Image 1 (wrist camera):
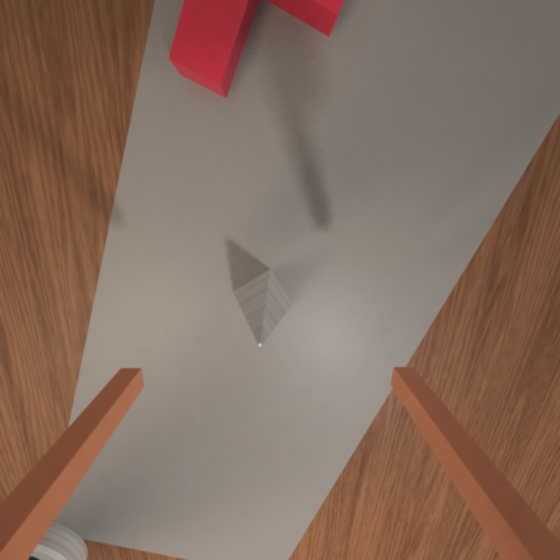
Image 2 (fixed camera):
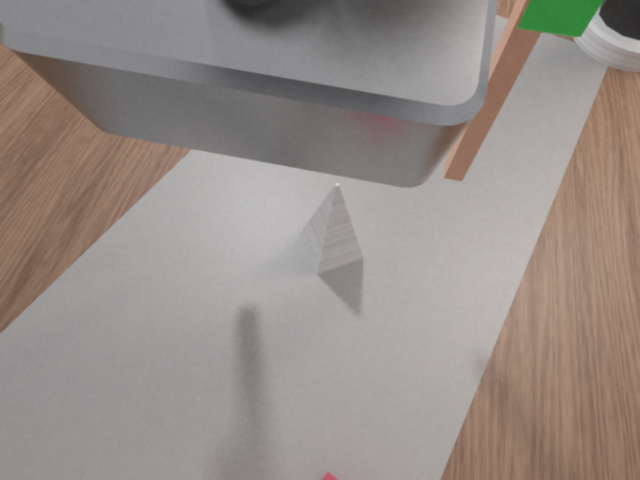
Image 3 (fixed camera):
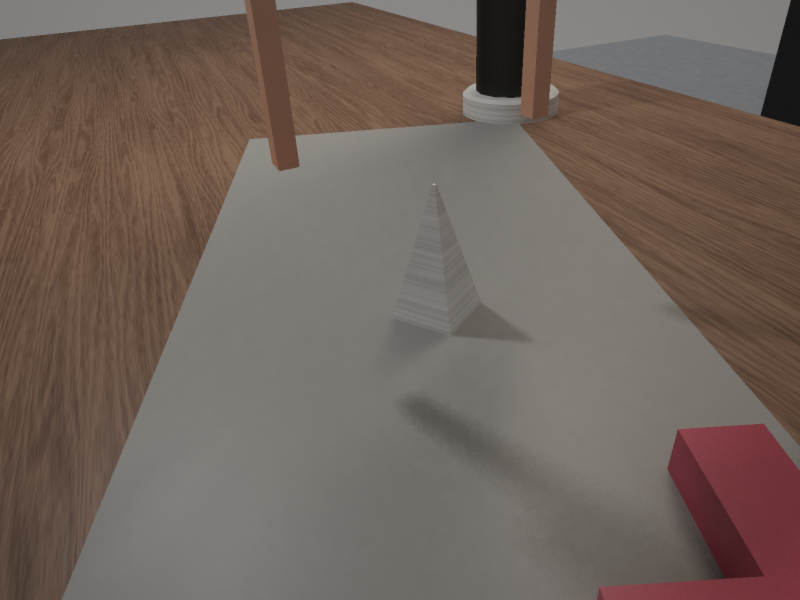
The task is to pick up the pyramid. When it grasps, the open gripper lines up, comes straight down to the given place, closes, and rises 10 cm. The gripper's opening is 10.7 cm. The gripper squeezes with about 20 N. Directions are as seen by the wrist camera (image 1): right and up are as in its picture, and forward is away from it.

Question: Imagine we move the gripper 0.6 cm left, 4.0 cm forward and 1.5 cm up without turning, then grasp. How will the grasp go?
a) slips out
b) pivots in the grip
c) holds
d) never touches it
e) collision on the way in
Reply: c

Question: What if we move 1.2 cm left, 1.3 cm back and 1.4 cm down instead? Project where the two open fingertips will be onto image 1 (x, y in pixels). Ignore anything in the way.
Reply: [95, 426] and [375, 423]

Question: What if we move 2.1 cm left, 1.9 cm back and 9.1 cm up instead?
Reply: [55, 137] and [356, 145]
